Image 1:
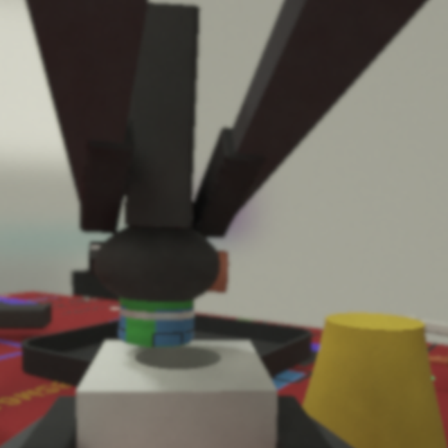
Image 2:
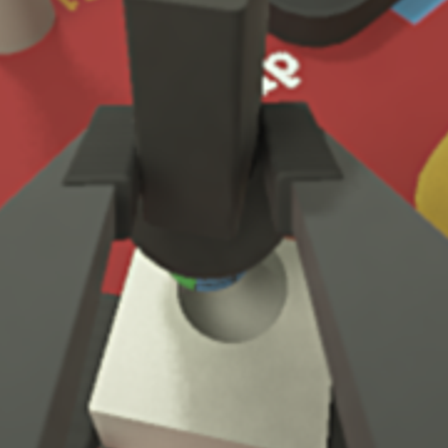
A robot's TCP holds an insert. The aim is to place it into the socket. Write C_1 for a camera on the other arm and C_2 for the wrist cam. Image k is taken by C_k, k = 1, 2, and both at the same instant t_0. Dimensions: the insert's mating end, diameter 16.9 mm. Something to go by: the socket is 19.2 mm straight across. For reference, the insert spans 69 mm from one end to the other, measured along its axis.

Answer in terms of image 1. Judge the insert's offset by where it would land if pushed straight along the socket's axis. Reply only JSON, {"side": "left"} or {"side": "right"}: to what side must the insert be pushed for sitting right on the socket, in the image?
{"side": "right"}
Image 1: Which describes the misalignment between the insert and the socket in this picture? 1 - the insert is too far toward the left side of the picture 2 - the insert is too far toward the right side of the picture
1
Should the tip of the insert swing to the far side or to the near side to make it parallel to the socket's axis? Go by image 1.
Far side
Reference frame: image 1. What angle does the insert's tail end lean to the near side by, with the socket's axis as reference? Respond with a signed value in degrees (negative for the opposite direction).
-3.2
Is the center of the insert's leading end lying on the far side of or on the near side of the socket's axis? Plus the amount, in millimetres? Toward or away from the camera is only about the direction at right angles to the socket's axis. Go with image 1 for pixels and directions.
4.5 mm to the far side
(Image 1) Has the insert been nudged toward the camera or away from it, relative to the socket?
Away from it
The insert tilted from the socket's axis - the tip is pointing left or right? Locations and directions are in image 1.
Left
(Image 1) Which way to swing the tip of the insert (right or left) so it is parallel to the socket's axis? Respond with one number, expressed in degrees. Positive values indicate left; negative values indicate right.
-1.8
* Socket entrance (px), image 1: (178, 357)
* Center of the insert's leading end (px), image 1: (156, 340)
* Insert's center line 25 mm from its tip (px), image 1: (159, 230)
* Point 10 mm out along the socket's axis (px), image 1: (178, 312)
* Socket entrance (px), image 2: (231, 283)
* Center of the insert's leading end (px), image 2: (207, 246)
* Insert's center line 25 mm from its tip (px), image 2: (207, 158)
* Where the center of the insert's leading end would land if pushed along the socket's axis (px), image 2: (208, 253)
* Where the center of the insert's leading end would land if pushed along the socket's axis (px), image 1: (156, 351)
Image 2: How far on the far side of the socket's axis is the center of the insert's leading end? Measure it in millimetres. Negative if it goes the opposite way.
5.5
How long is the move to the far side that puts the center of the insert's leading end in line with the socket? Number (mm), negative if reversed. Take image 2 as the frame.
-5.5
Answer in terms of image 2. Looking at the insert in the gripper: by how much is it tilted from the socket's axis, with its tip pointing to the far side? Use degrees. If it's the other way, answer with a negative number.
-2.6
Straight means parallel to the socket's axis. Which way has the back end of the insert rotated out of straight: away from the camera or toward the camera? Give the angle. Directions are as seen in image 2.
Away from the camera, 2.6°
